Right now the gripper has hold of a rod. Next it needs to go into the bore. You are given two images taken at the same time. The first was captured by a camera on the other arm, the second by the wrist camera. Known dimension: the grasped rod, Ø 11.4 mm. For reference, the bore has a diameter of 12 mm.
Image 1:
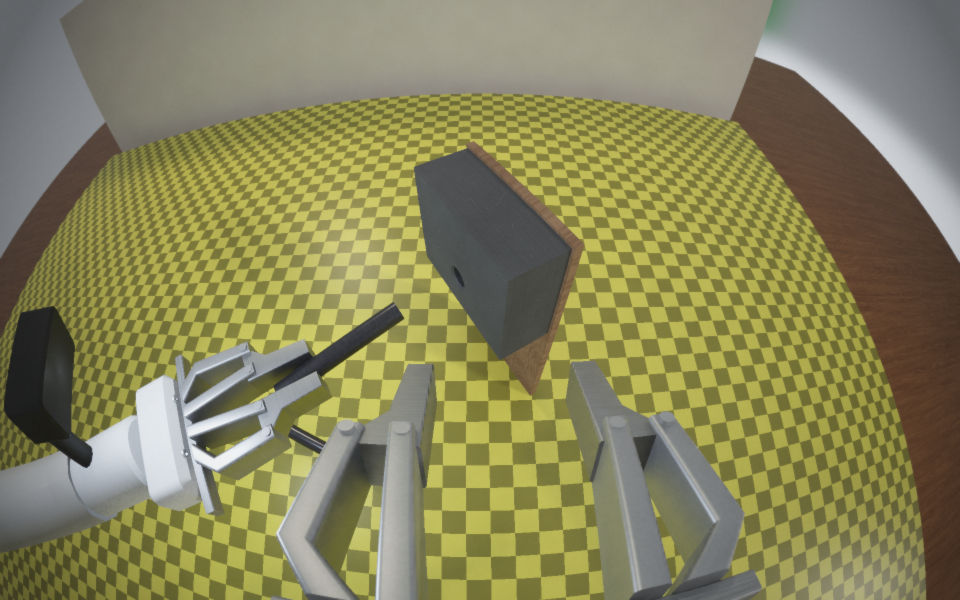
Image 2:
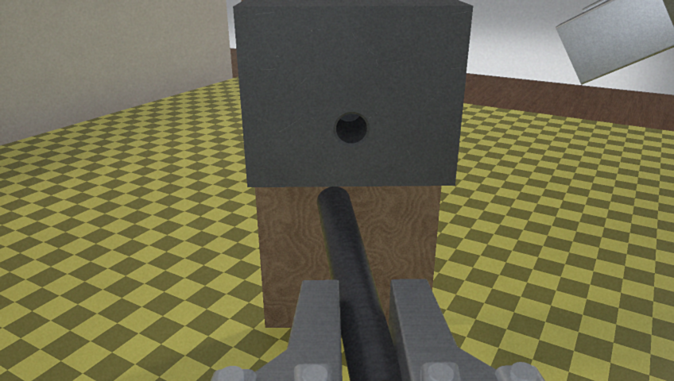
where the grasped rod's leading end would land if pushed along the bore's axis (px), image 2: (332, 164)
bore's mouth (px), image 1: (457, 277)
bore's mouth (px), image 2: (351, 129)

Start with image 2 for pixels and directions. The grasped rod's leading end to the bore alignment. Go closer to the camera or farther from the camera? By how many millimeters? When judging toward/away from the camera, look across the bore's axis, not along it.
14 mm closer
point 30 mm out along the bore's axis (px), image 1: (406, 302)
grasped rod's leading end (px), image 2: (333, 201)
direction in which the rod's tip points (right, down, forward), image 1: [0.78, -0.55, 0.28]
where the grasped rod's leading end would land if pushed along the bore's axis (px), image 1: (452, 284)
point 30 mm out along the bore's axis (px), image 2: (355, 157)

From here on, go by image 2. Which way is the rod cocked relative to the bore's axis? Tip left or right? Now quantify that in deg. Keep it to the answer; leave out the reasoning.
6 degrees left

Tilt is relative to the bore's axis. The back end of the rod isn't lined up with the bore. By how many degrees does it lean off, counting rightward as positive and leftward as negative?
+6°
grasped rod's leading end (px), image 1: (398, 310)
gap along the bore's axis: 34 mm
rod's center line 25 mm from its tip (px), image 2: (343, 243)
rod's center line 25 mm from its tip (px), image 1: (360, 336)

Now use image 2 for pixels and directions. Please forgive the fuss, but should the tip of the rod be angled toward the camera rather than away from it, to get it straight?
No

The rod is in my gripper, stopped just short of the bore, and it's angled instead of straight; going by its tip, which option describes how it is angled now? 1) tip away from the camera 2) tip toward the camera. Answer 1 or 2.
2
